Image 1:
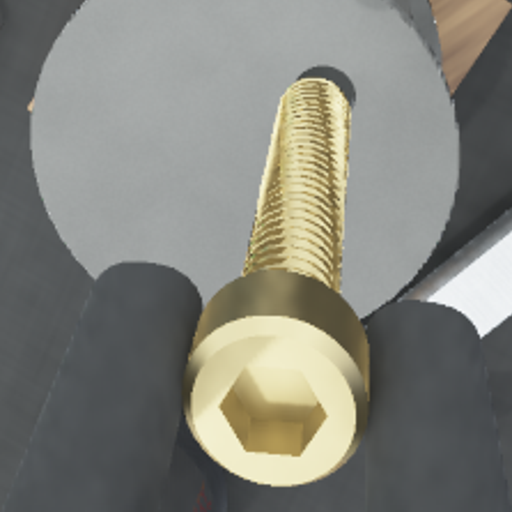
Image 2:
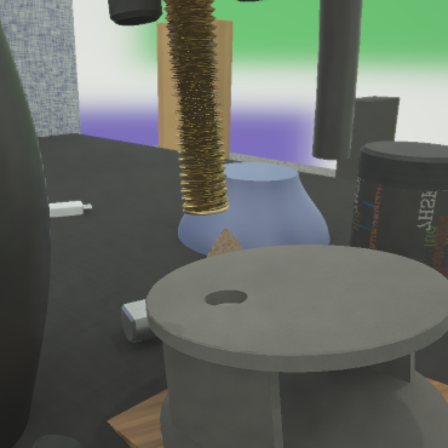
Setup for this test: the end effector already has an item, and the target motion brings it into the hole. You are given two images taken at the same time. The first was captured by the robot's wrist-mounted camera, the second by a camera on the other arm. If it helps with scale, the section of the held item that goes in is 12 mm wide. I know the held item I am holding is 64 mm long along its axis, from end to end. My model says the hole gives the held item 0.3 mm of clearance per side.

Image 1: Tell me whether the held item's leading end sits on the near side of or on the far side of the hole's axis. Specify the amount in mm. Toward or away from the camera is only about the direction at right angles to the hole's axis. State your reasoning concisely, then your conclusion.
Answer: Image 1: tip at [315, 109], hole at [323, 95]
Image 2: tip at [206, 210], hole at [225, 297]
Let g be the gap along the axis, d the offset away from image 1's camera, and s the offset to the right in image 1
s ≈ -1.4 mm
In image 1 it looks 2.3 mm out along the axis: 0.46 g + 0.89 d + 0.01 s = 2.3
In image 2 it looks 21.9 mm out along the axis: 0.93 g + 0.33 d + 0.13 s = 21.9
Solving: g = 27.9 mm, d = -11.8 mm
=> 11.8 mm to the near side

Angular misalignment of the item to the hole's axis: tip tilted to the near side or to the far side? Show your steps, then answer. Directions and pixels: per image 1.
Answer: Tip at [315, 109]
50 mm back along its center line: [286, 315]
If it were straight, that would be at [296, 329]
The difference has a component of 12.6 px to the near side
At about 7.92 px/mm, that's 12.6 / 7.92 = 1.6 mm
Its rear end leans asin(1.6 / 50) = 2° that way, so its tip points to the far side
=> far side

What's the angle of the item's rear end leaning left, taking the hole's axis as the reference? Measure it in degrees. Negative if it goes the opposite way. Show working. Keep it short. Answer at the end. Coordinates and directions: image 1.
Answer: Tip at [315, 109]
50 mm back along its center line: [286, 315]
If it were straight, that would be at [296, 329]
The difference has a component of 11.5 px left
At about 8.92 px/mm, that's 11.5 / 8.92 = 1.3 mm
Its rear end leans asin(1.3 / 50) = 1° that way, so its tip points right
=> 1

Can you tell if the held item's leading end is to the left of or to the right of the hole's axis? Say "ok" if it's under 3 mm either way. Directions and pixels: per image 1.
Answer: ok
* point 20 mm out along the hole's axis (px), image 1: [320, 150]
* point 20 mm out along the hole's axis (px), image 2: [219, 229]
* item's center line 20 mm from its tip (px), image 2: [199, 129]
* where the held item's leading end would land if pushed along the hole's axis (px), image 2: [215, 314]
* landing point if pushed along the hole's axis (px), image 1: [321, 38]

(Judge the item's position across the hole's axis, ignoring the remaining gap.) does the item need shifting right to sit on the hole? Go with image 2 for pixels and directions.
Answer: yes

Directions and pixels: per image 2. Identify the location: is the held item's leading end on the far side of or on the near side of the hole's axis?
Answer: near side

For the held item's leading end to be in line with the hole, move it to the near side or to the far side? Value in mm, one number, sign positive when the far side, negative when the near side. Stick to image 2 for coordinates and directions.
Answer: 11.4
